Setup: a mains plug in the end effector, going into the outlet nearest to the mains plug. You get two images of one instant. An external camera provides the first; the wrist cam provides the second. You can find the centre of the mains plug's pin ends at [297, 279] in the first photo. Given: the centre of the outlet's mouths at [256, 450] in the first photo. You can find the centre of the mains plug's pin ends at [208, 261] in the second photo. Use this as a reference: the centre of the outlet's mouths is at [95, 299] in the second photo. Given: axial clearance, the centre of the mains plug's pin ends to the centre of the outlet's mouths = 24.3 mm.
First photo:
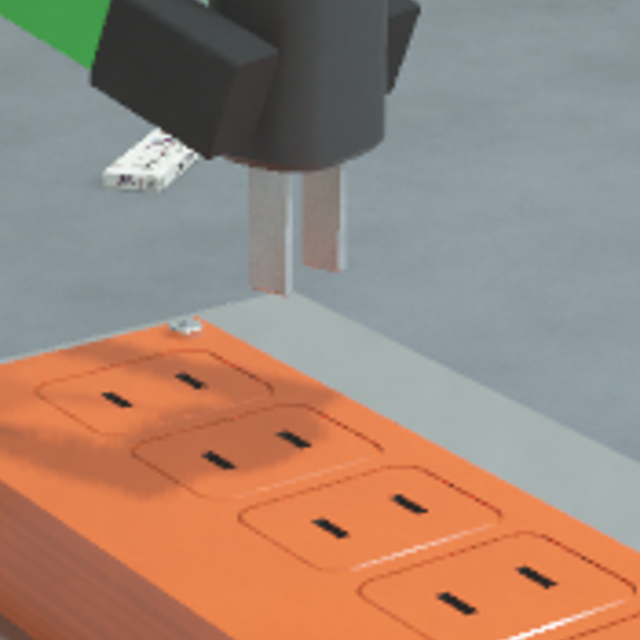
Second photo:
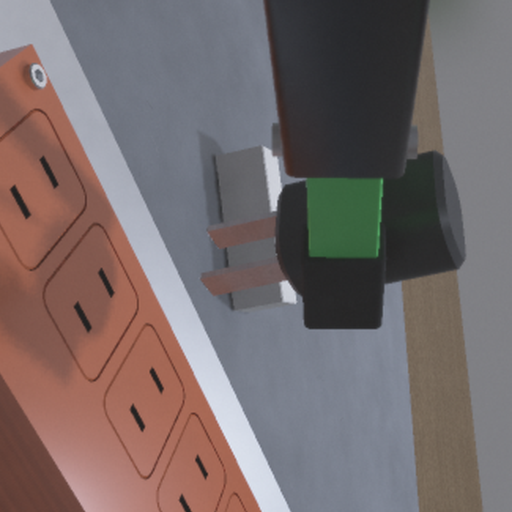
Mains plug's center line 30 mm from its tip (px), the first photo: [298, 70]
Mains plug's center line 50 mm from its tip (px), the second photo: [435, 211]
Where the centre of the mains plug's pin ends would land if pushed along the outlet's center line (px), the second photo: [108, 281]
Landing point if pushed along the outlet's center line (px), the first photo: [300, 438]

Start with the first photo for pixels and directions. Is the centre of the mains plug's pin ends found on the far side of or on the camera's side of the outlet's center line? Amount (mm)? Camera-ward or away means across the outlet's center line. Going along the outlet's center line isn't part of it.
Far side, 3.8 mm

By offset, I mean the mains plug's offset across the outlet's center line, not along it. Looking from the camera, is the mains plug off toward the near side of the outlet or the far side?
Far side

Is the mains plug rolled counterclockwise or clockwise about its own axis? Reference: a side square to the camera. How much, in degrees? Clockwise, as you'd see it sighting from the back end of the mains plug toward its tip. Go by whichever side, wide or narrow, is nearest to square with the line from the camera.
Clockwise, 35°

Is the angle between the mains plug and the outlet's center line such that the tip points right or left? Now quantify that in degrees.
Left, 1°

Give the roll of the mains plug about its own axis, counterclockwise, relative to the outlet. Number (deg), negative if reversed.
21

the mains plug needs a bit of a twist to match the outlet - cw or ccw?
cw
